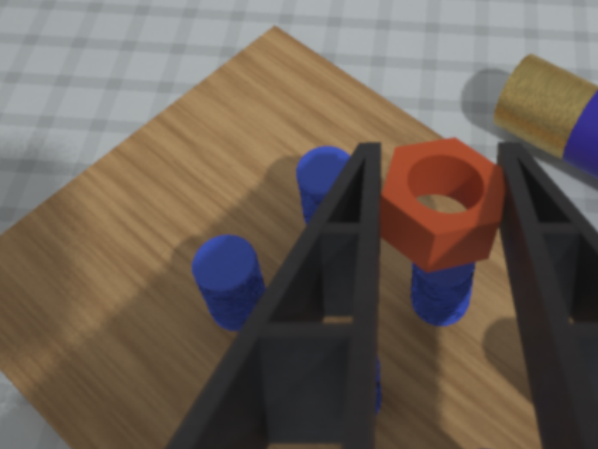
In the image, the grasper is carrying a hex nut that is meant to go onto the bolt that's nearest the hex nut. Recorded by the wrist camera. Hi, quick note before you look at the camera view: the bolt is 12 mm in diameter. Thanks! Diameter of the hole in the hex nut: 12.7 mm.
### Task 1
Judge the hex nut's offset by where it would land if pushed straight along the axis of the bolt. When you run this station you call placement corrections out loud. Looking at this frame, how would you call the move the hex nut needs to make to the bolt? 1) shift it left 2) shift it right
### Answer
2

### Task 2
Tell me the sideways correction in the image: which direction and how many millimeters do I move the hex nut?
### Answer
Right, 1.8 mm

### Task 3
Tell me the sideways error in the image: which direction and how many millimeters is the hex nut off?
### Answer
Left, 1.8 mm

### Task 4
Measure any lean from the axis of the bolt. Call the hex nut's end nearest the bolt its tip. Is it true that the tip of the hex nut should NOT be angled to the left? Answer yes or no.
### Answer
yes

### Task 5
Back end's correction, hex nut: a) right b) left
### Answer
b

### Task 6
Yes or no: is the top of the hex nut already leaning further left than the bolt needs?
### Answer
no

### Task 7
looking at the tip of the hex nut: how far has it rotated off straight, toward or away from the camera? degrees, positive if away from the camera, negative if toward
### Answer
-9°
